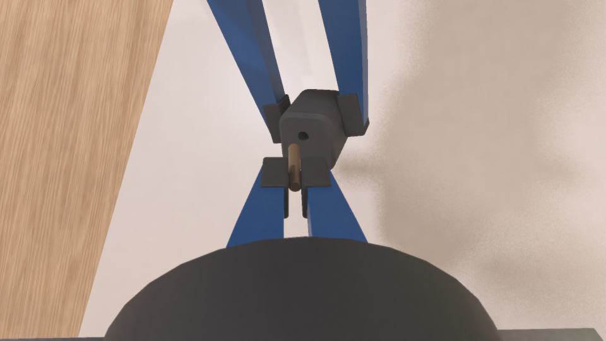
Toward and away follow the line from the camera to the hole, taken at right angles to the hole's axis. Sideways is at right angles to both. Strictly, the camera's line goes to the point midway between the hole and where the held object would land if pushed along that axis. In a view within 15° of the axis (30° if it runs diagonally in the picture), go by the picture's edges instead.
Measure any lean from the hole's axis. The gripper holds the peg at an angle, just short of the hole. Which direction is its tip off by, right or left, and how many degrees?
Left, 15.2 degrees
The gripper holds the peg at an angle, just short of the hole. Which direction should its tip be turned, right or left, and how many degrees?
Right, 15.2 degrees
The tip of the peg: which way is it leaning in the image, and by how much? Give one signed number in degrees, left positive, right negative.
15.2°
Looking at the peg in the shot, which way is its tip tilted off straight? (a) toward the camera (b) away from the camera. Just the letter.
b
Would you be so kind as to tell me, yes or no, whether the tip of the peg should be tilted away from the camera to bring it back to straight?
No
